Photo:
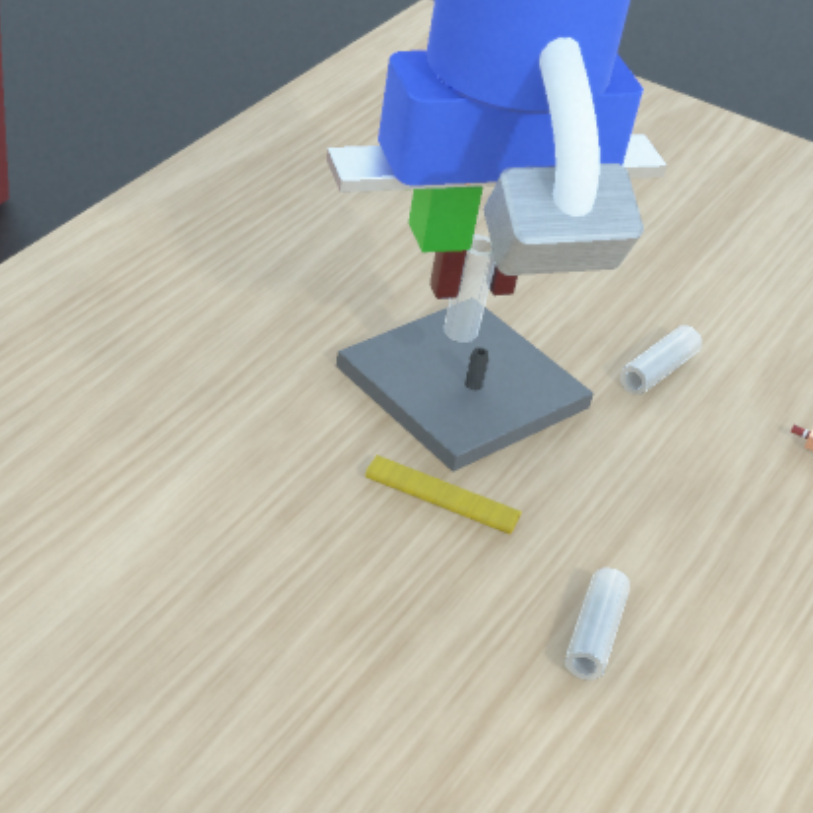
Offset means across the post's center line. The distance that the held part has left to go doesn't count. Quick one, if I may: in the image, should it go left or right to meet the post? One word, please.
right
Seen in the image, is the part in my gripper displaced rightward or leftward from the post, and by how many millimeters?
Leftward, 10 mm
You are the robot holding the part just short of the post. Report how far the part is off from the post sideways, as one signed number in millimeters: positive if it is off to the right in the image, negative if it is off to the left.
-10 mm
